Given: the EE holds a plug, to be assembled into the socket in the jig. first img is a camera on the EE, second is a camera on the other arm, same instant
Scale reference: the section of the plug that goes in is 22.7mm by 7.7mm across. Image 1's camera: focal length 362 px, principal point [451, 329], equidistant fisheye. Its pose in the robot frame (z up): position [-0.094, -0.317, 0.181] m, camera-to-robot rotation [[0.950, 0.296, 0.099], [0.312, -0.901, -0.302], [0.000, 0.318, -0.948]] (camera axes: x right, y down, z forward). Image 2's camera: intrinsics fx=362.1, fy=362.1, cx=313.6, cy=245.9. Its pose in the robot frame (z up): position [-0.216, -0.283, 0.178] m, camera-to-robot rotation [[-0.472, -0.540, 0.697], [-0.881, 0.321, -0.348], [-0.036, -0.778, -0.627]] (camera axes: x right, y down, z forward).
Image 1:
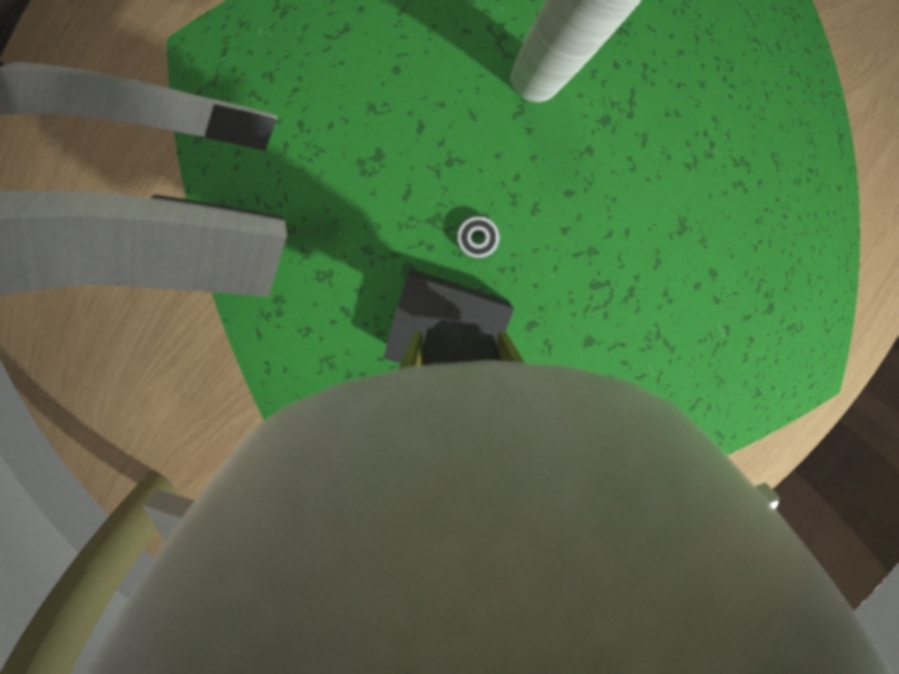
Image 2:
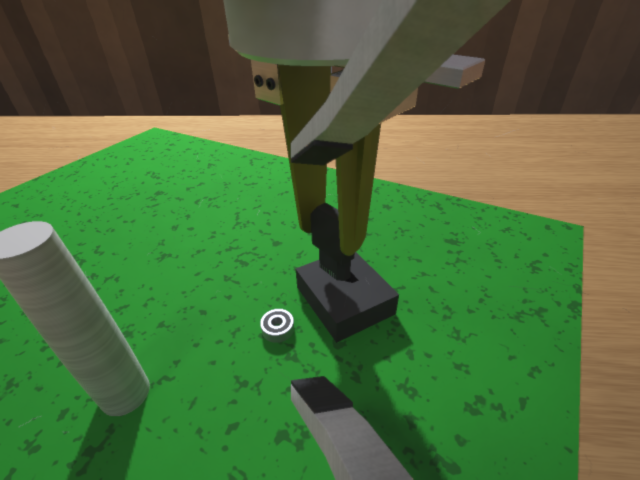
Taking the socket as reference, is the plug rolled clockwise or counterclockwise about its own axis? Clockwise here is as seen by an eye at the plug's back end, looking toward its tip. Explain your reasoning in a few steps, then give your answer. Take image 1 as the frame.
Across its tip, its midline runs from [433, 327] to [483, 332]
Matched to the socket, that would run from [434, 322] to [482, 337]
So it's rolled about 12° counterclockwise
So: counterclockwise

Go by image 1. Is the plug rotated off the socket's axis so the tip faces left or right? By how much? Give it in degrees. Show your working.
Tip at [458, 329]
30 mm back along its center line: [460, 355]
If it were straight, that would be at [460, 355]
The difference has a component of 0.0 px right
At about 2.7 px/mm, that's 0.0 / 2.7 = 0.0 mm
Its back end leans asin(0.0 / 30) = 0° that way
So: 0°

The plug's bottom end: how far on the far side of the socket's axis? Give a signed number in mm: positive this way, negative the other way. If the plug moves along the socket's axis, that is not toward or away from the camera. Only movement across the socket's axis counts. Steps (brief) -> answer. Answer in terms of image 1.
Image 1: tip at [458, 329], socket at [459, 346]
Image 2: tip at [332, 271], socket at [344, 271]
Let g be the gap along the axis, d the offset away from image 1's camera, and s the offset to the right in image 1
s ≈ 0.2 mm
In image 1 it looks -7.5 mm out along the axis: 0.36 g + 0.93 d = -7.5
In image 2 it looks 0.3 mm out along the axis: 0.73 g + 0.55 d + 0.4 s = 0.3
Solving: g = 9.0 mm, d = -11.5 mm
So: -11.5
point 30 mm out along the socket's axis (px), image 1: [460, 373]
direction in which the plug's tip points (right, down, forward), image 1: [0.00, -0.32, 0.95]
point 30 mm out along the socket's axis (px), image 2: [344, 234]
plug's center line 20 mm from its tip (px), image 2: [332, 245]
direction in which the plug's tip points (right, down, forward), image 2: [0.04, 0.78, 0.63]
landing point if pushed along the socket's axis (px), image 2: [332, 281]
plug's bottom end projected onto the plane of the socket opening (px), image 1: [458, 323]
